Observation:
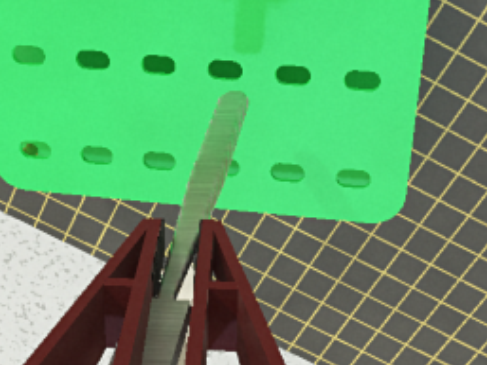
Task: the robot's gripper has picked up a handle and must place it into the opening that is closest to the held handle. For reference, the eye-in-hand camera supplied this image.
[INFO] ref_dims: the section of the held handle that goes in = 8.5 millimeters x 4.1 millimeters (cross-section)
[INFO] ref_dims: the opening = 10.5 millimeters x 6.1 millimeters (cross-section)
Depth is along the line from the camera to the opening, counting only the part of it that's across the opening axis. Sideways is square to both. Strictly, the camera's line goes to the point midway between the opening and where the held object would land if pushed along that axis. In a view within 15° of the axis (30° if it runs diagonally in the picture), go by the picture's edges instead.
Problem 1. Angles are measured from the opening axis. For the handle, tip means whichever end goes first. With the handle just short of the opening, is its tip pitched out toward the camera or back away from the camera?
Out toward the camera

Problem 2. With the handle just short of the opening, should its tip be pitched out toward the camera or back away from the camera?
Back away from the camera

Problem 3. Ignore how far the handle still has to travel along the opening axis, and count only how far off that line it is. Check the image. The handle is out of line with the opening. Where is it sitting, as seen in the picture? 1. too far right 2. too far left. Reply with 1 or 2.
1

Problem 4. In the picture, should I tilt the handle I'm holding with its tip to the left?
No

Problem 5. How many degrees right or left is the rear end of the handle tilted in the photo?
3° right.

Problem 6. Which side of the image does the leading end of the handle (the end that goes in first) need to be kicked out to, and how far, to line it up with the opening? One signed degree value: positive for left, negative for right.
-3°
